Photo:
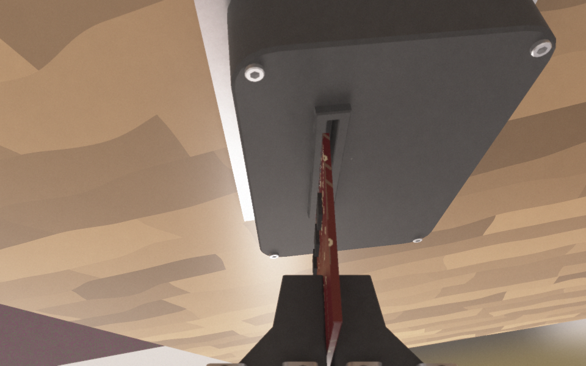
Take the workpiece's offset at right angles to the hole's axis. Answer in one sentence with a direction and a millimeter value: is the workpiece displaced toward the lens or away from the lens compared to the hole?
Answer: It is displaced 2.0 mm toward the lens.

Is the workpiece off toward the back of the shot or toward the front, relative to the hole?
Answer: Toward the front

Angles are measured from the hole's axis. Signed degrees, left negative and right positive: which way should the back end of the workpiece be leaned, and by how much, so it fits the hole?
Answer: +5.6°

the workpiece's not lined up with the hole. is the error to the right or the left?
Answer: to the left

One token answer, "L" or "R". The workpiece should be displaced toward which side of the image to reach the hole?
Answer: R

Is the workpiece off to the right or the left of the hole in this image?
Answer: The left

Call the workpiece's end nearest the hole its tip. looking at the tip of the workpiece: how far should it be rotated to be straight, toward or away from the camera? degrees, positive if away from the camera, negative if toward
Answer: -7.8°

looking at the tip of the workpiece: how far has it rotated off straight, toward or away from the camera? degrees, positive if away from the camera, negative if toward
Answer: +7.8°
